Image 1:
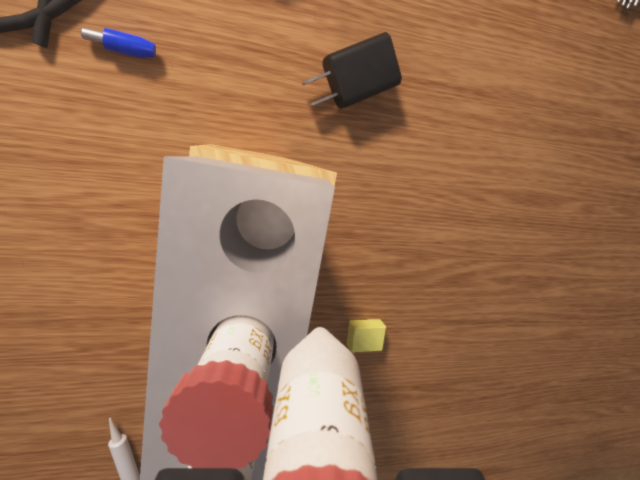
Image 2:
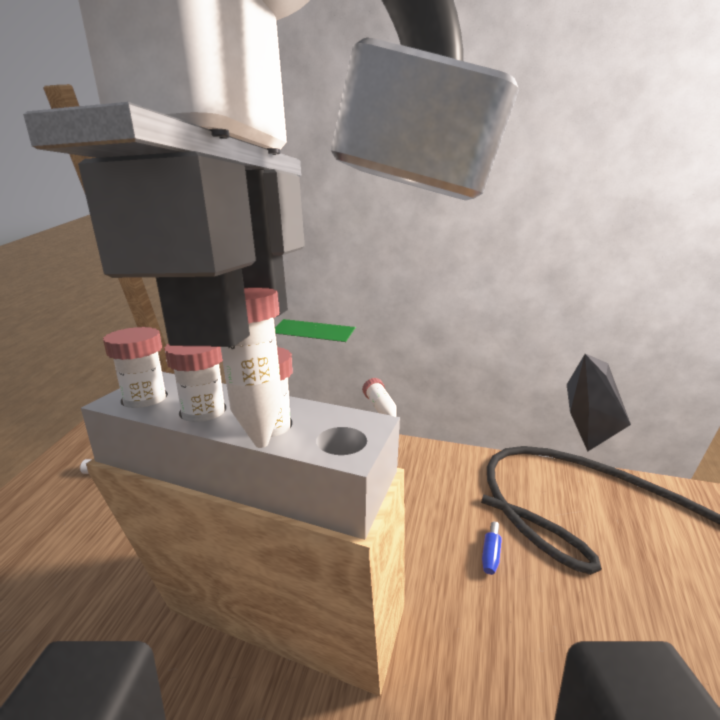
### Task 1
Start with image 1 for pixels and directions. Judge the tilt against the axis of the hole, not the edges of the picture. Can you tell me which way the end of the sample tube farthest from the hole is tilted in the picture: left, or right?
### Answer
Left
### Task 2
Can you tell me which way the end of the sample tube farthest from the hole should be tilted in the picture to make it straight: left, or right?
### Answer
Right
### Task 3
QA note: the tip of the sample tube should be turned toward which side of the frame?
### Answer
Left
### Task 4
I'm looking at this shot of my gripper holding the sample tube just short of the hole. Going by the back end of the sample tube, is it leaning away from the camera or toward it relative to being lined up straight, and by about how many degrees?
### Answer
Away from the camera, 4°
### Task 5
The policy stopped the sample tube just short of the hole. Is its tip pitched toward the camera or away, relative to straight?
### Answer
Its tip is pitched toward the camera.
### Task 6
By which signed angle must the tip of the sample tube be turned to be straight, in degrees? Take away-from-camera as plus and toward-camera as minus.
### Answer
+4°
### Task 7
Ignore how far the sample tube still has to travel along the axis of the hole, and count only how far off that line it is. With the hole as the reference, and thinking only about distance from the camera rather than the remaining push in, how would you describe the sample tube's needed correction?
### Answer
Closer to the camera
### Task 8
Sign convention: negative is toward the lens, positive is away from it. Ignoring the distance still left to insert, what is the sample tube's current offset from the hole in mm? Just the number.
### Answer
22.4
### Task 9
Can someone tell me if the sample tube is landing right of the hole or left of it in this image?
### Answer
It's landing right of it.
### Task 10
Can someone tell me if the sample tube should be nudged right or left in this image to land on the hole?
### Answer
It should be nudged left.
